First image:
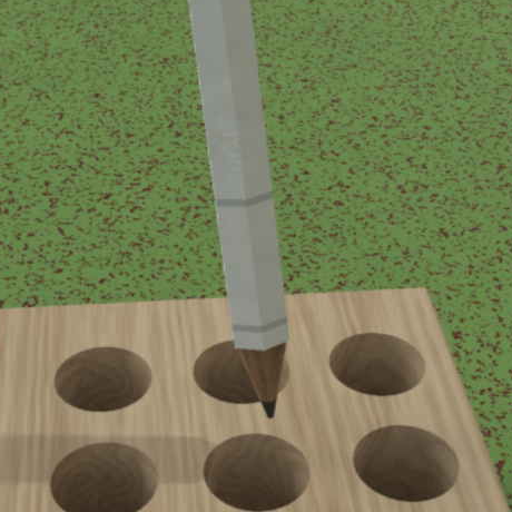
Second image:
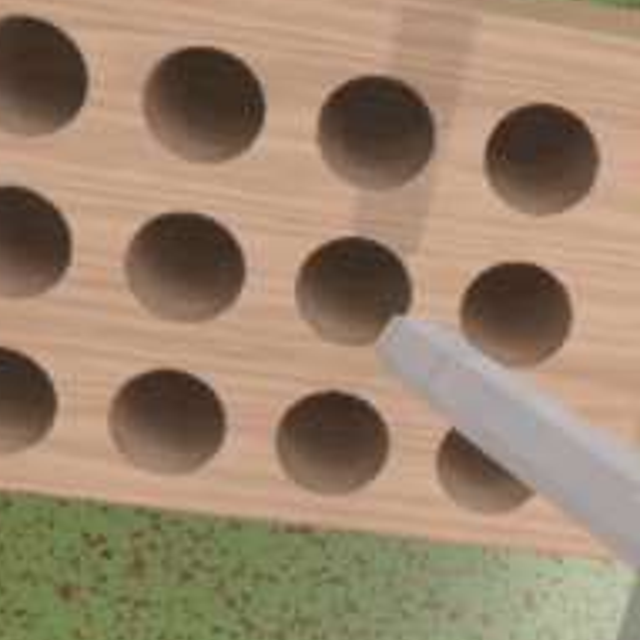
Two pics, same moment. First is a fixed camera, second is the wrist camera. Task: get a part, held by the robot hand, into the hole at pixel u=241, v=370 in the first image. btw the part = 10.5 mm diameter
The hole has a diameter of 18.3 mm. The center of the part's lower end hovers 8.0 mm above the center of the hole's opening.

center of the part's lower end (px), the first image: (270, 416)
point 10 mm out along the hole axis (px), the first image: (242, 329)
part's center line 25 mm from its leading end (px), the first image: (253, 281)
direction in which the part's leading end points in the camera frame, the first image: [0.12, 0.94, 0.30]
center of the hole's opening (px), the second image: (516, 315)
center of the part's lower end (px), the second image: (380, 326)
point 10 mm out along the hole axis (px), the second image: (518, 332)
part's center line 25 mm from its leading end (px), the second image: (428, 361)
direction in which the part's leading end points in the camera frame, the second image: [-0.46, -0.23, 0.86]
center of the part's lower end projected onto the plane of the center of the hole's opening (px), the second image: (381, 312)
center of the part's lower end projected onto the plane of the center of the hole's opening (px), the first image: (269, 450)
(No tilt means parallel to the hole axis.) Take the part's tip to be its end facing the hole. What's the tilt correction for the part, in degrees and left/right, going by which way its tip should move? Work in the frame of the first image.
8° left
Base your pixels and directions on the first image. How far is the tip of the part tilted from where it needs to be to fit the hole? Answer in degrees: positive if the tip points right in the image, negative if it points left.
+8°
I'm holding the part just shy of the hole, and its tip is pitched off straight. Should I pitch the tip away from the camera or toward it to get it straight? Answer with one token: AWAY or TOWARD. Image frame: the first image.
AWAY
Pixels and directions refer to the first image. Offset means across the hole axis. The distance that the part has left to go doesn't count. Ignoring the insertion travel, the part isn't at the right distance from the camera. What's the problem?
It's too close to the camera.
